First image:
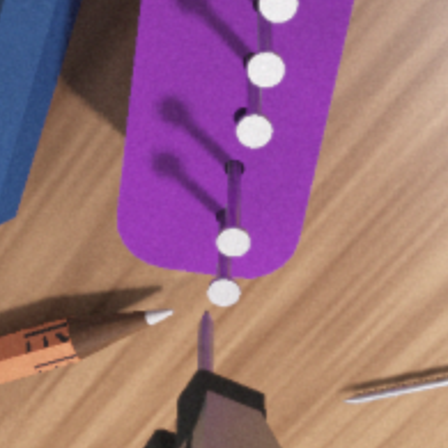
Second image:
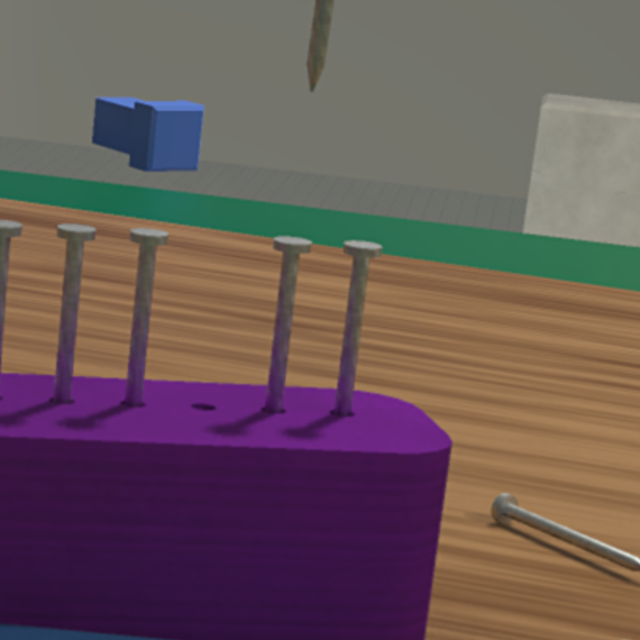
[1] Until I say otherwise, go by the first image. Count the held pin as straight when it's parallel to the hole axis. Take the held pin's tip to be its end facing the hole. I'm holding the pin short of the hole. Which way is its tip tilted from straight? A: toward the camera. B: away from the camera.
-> A
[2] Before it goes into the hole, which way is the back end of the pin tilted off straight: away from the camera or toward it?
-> The back end is tilted 2° away from the camera.
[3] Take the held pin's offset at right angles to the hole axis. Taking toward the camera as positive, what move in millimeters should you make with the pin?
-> 7 mm
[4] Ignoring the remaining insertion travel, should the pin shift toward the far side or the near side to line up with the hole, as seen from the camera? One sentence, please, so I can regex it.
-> It should shift toward the near side.
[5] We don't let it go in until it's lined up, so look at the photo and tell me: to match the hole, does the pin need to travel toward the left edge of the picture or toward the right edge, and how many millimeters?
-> Toward the right edge, 4 mm
